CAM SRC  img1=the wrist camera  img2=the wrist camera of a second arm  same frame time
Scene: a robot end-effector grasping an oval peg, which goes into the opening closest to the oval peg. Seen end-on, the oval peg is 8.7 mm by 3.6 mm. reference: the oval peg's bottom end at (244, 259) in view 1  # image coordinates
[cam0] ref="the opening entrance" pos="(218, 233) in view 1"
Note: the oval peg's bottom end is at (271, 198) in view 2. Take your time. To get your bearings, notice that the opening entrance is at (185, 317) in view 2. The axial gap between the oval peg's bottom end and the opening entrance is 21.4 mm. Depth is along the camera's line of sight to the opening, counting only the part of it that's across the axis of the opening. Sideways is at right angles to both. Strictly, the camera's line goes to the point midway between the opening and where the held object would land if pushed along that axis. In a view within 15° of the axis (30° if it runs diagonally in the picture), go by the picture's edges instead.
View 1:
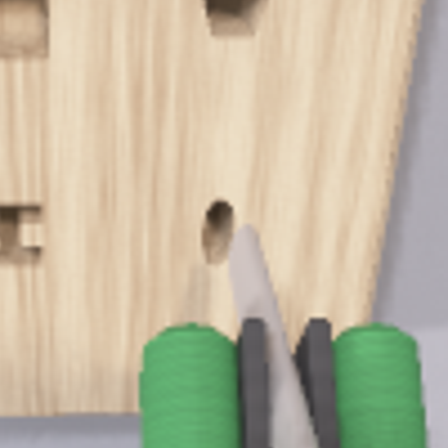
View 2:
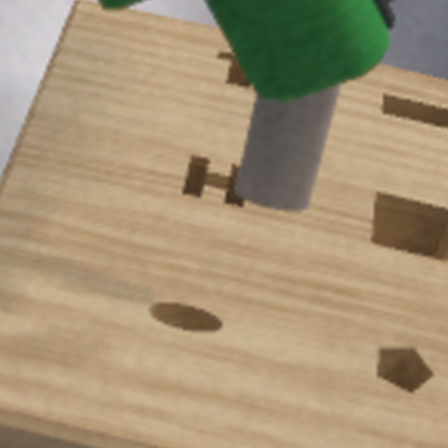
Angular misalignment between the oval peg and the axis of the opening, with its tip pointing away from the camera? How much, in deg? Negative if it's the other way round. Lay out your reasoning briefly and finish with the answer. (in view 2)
If it were straight, the oval peg would be seen about 50° from end-on
It's seen about 52° from end-on
Its tail end leans 52 - 50 = 2° further from the camera, so its tip points nearer to the camera
So: -2
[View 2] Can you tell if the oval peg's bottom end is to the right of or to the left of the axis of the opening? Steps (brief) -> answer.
Tip at (271, 198), opening at (185, 317)
Gap along the axis ≈ 21.4 mm
Pushed straight in, it lands at (237, 327)
Its miss has a component of 53.0 px to the right
Scale that way ≈ 8.01 px/mm
Offset = 53.0 / 8.01 = 6.6 mm
So: Right
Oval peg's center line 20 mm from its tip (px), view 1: (267, 352)
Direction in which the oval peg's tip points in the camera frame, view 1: [0.00, -0.58, 0.81]
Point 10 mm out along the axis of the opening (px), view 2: (198, 260)
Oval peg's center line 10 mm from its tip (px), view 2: (289, 128)
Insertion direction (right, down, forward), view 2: [-0.05, 0.70, 0.71]
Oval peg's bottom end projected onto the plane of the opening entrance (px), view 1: (218, 184)
